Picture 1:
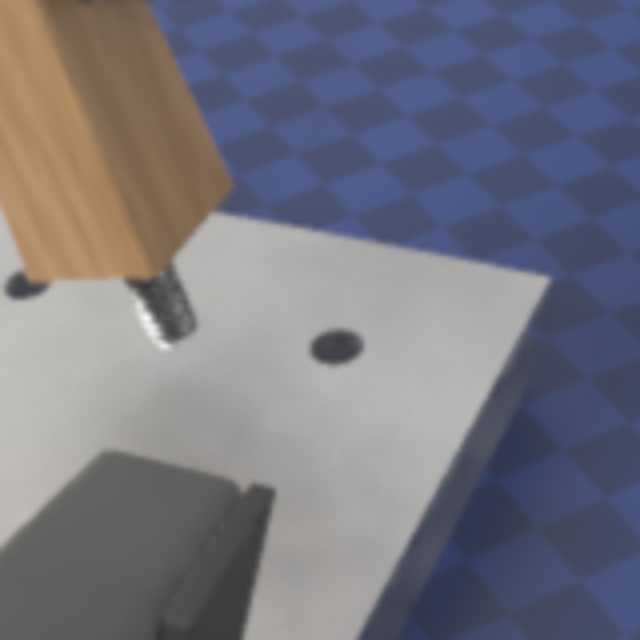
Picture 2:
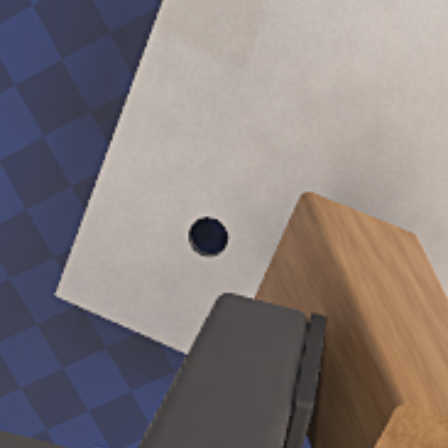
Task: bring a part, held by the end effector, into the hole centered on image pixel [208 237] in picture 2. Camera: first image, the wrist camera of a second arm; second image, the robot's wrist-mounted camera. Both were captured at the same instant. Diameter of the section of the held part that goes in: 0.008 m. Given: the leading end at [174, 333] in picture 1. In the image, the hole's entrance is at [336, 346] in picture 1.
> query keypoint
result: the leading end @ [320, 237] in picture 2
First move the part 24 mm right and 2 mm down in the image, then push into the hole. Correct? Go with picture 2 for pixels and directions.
No. That move goes the wrong way. Swing the part's tail end 12° left and 7° up in the image, pivoting on its leading end. Shift the part 24 mm left and 2 mm down in the image. Then slide it straight in.
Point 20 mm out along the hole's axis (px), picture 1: [324, 242]
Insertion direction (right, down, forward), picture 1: [0.05, 0.63, 0.77]
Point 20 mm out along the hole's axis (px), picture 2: [191, 260]
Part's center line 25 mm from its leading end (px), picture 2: [342, 286]
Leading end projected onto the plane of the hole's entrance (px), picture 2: [321, 230]
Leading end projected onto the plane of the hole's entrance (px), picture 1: [182, 367]

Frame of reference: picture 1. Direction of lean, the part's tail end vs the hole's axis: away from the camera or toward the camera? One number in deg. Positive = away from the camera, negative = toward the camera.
9

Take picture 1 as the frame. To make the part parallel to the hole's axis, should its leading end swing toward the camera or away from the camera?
Away
